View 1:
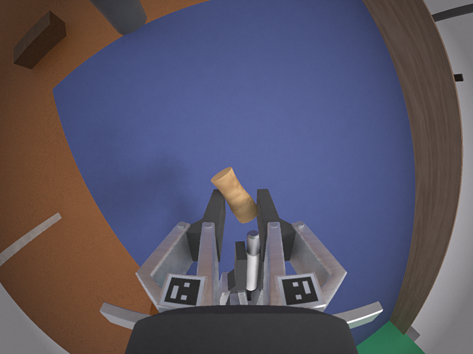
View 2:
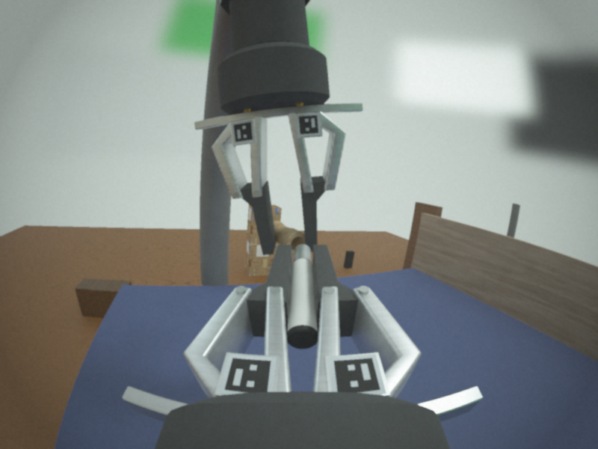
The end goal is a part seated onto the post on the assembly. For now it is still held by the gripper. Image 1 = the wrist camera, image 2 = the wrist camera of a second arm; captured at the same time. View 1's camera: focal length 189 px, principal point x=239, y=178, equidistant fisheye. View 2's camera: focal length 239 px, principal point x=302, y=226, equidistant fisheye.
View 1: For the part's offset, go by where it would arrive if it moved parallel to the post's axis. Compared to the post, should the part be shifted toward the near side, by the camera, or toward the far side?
Toward the near side, 2.5 mm.

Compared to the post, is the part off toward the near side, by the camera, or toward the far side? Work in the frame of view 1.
Toward the far side, 2.5 mm.

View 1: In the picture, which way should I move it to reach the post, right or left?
right

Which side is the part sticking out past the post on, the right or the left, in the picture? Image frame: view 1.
left

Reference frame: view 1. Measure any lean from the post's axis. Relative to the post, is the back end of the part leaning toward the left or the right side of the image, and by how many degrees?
Toward the left side, 31 degrees
